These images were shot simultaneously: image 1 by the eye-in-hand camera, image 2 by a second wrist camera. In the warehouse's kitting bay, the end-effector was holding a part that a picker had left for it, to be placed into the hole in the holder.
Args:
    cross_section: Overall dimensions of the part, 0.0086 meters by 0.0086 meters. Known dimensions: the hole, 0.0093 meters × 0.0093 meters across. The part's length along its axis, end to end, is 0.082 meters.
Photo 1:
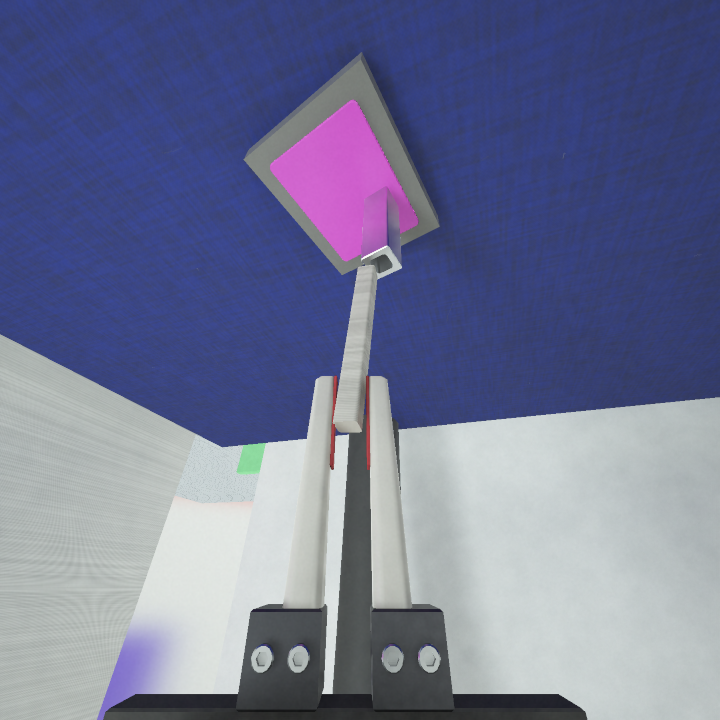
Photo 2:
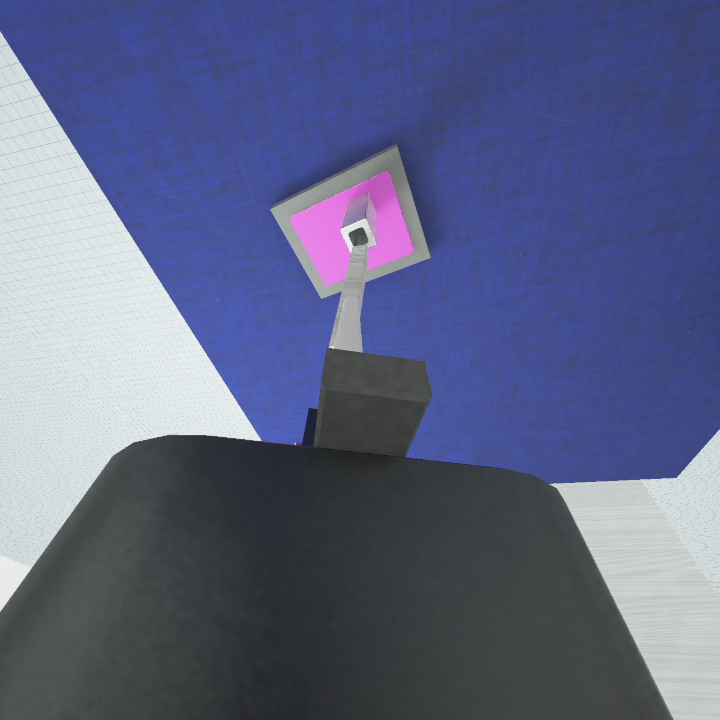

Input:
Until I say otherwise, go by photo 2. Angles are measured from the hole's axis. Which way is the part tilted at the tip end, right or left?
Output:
Right
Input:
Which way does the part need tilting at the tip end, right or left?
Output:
Left
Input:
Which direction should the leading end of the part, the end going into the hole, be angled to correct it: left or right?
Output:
left
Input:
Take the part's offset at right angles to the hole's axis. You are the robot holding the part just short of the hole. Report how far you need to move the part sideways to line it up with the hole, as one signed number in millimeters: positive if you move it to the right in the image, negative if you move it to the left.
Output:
-2.1 mm
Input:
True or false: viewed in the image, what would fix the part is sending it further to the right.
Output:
False
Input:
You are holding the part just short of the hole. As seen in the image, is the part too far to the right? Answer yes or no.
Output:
Yes
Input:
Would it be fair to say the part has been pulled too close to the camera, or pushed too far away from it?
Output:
pushed
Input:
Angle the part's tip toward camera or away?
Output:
away
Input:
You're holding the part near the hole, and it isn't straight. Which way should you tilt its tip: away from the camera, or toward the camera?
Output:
away
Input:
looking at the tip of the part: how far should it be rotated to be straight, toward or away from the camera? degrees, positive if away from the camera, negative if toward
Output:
+3°
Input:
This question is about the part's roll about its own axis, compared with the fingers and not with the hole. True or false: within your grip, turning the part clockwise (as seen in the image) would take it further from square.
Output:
False
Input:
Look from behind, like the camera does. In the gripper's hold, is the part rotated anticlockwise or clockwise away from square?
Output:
It's rotated anticlockwise by 14 degrees.
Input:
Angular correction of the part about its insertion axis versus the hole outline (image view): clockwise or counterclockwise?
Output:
counterclockwise
